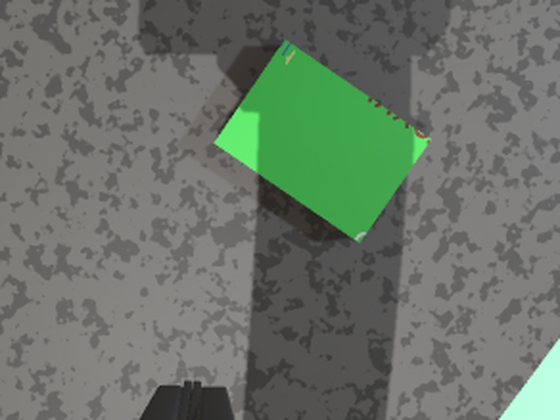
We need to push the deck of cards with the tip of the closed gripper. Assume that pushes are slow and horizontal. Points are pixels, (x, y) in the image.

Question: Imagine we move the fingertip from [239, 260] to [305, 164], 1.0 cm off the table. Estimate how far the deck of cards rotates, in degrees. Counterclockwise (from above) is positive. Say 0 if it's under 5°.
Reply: 0
